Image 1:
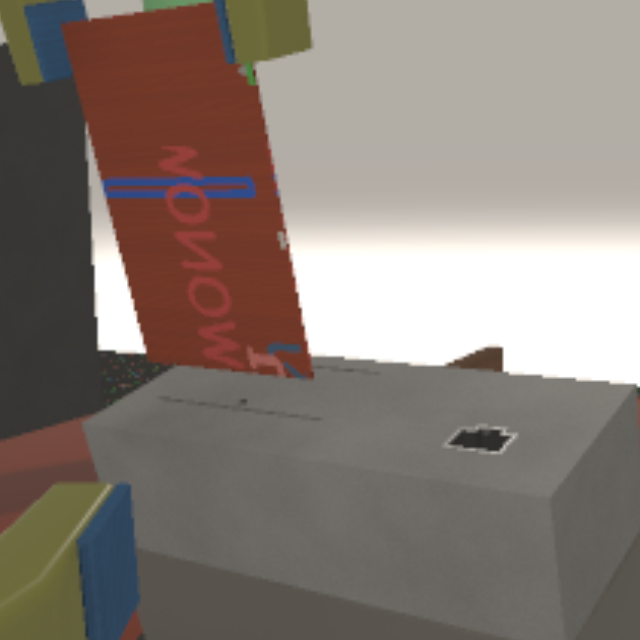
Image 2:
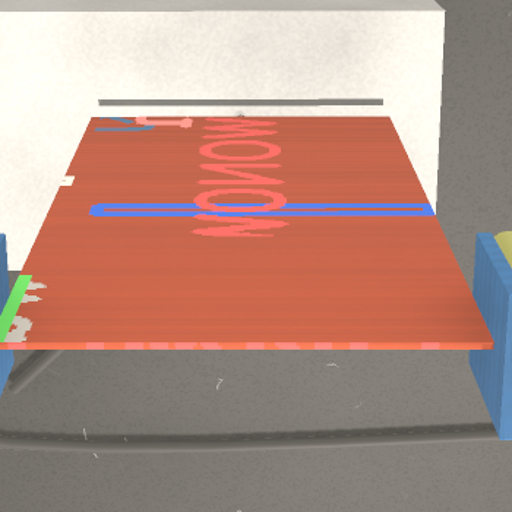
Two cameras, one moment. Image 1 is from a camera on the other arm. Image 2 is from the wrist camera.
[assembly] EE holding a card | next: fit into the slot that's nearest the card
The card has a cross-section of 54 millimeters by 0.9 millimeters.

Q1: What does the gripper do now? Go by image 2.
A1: It's lined up and straight, so push it straight in.
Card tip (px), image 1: (226, 370)
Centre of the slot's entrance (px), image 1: (235, 408)
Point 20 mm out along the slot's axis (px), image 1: (218, 336)
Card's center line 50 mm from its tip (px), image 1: (182, 173)
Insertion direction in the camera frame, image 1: [0.15, 0.91, 0.39]
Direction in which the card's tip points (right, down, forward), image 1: [0.14, 0.91, 0.38]
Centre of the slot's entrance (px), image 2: (240, 102)
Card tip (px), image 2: (240, 118)
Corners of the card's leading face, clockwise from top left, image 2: (99, 116), (381, 115), (381, 120), (99, 121)
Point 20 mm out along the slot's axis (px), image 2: (241, 132)
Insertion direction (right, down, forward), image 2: [0.00, -0.26, 0.97]
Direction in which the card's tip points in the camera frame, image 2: [0.01, -0.27, 0.96]
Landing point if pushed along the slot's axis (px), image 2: (240, 103)
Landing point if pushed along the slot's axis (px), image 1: (235, 408)
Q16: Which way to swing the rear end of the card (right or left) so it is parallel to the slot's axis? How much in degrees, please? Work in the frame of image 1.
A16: Left, 1 degree
